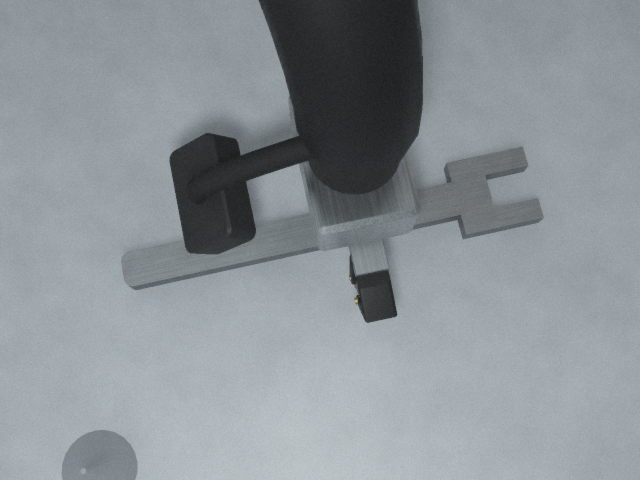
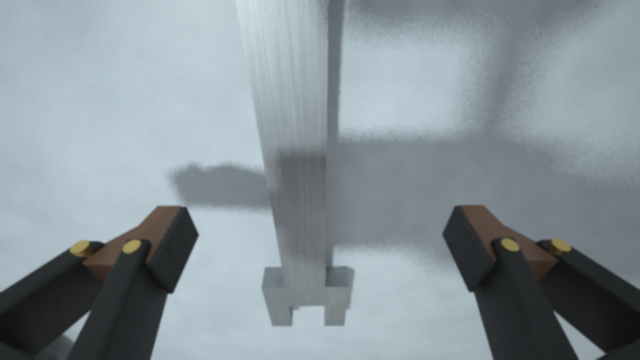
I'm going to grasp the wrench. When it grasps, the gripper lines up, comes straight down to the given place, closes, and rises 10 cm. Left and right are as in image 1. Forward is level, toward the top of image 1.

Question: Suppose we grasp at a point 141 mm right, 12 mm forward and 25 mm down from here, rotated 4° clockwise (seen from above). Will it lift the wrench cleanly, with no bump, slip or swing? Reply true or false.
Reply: false
